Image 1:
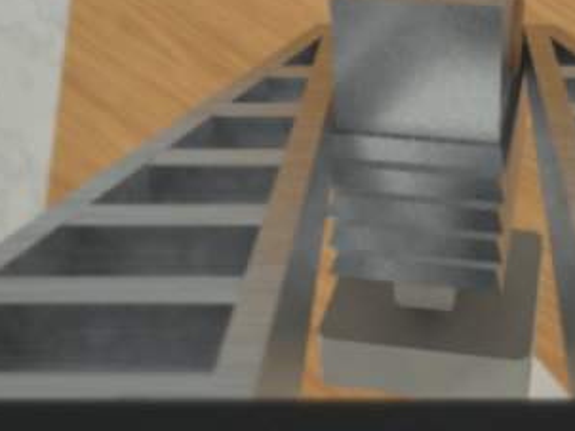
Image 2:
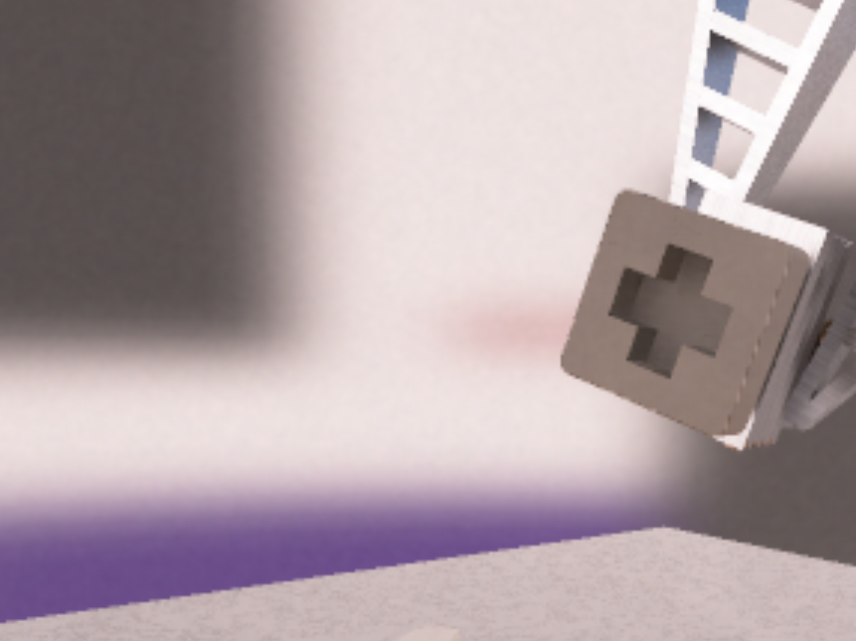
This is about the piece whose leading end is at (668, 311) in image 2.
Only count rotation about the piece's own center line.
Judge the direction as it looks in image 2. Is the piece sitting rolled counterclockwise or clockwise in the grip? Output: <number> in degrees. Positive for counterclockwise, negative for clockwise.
9
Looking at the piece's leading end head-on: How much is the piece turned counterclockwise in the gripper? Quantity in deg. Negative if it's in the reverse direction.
9
